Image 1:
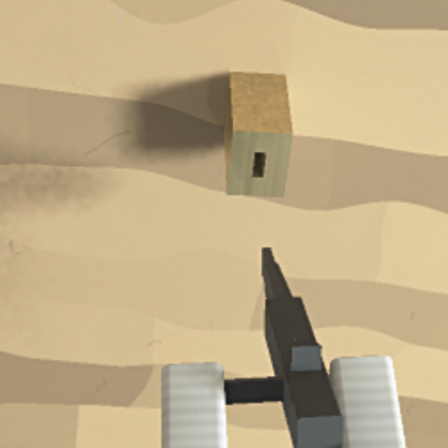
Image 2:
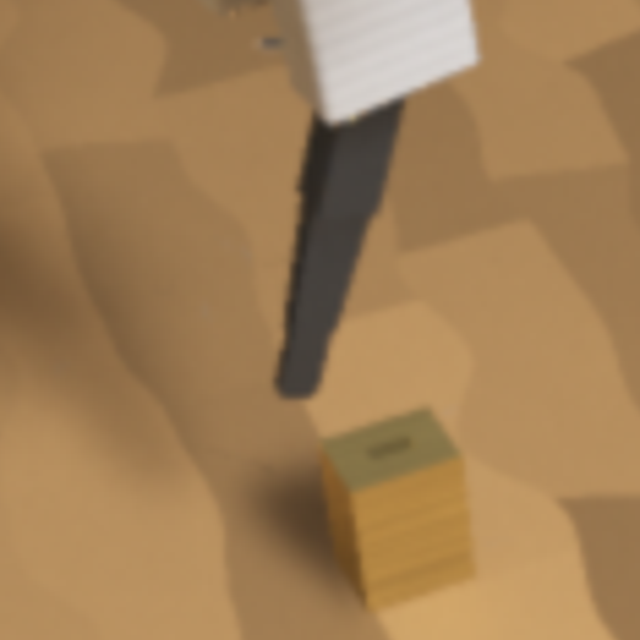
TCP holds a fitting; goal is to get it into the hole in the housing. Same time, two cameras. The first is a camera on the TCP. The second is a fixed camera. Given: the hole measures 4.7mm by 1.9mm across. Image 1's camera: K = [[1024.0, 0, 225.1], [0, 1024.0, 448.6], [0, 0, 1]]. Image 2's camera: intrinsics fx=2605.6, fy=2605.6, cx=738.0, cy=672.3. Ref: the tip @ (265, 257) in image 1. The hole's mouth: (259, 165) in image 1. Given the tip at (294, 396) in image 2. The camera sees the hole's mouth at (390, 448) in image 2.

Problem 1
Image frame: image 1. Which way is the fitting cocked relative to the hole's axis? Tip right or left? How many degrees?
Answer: left, 5°
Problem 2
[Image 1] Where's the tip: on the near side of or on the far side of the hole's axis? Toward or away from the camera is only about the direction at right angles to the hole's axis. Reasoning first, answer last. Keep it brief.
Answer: Image 1: tip at (265, 257), hole at (259, 165)
Image 2: tip at (294, 396), hole at (390, 448)
Let g be the gap along the axis, d the offset away from image 1's camera, and s the offset to the right in image 1
s ≈ -0.3 mm
In image 1 it looks 14.3 mm out along the axis: 0.59 g + 0.81 d = 14.3
In image 2 it looks 6.1 mm out along the axis: 0.78 g - 0.29 d - 0.56 s = 6.1
Solving: g = 11.1 mm, d = 9.5 mm
Final answer: far side
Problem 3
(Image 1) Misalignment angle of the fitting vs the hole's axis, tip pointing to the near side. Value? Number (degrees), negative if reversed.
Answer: -17
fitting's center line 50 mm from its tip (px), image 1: (314, 422)
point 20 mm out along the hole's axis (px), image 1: (266, 247)
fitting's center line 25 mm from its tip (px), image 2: (344, 172)
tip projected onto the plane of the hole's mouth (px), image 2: (308, 484)
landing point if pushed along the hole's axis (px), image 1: (261, 212)
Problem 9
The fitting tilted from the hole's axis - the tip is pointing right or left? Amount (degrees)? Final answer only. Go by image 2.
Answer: left, 18°
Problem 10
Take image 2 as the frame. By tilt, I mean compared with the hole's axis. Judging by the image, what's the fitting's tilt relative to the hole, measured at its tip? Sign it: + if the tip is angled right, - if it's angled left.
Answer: -18°
